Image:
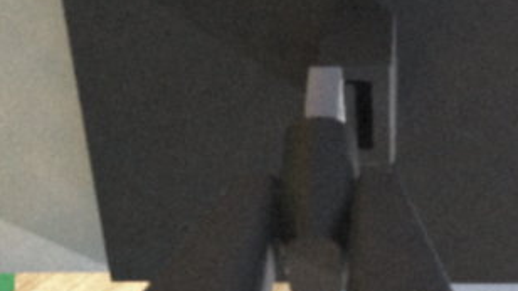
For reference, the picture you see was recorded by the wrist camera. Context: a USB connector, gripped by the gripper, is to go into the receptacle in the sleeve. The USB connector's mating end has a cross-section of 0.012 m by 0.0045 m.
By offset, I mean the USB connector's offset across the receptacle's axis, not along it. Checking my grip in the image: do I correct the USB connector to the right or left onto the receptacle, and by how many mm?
Right, 4 mm
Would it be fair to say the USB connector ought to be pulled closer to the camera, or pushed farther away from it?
pushed
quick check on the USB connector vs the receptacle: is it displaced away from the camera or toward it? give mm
toward the camera, 4 mm
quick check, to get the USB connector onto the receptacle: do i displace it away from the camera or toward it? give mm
away from the camera, 4 mm
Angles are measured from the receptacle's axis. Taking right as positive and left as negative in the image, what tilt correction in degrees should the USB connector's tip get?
2°
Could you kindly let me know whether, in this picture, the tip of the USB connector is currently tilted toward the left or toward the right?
The tip is tilted toward the left.
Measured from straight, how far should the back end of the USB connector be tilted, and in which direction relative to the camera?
10°, toward the camera
